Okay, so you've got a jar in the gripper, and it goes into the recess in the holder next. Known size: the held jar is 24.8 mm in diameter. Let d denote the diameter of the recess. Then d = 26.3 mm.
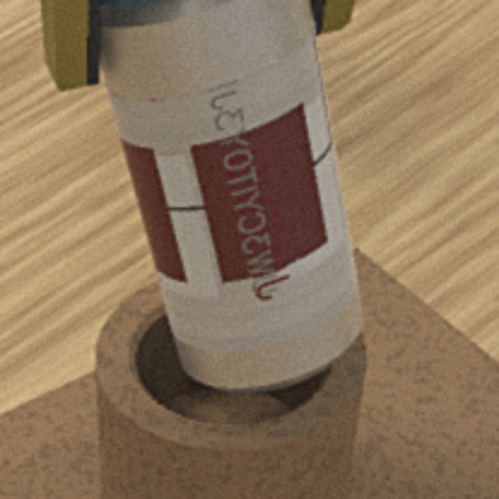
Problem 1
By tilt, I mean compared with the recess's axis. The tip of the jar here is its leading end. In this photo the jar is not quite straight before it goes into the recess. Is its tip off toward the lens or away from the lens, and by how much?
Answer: Toward the lens, 11.2°

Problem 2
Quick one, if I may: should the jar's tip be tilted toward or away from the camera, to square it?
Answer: Away

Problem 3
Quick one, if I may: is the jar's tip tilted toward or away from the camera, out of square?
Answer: Toward

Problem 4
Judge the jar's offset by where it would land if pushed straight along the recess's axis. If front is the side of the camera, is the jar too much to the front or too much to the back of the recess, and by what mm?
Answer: Too much to the front, 2.9 mm.

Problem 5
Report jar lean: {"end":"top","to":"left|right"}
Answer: {"end":"top","to":"left"}

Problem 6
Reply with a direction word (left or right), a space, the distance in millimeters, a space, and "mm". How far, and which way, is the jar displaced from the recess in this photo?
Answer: right 5.8 mm

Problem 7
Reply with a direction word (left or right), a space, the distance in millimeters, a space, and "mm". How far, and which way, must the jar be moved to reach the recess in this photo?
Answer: left 5.8 mm
